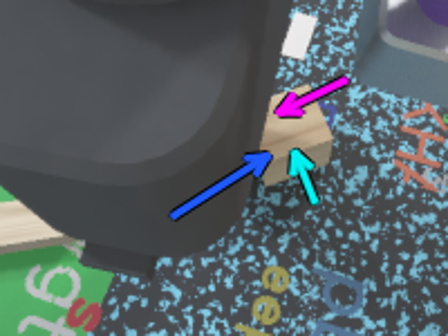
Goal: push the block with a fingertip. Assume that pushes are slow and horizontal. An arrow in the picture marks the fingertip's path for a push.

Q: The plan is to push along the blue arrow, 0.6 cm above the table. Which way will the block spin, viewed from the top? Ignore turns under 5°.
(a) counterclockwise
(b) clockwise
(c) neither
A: c
